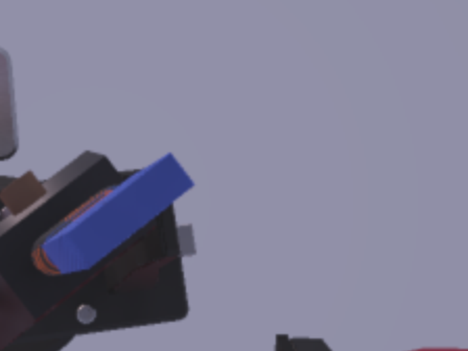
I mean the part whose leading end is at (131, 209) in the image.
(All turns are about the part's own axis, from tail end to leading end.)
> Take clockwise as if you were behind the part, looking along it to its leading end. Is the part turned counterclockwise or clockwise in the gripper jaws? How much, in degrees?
clockwise, 30 deg
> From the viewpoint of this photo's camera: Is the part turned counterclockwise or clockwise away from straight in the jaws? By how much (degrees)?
counterclockwise, 30 deg
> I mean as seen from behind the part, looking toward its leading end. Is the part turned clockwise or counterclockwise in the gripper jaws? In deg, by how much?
clockwise, 30 deg
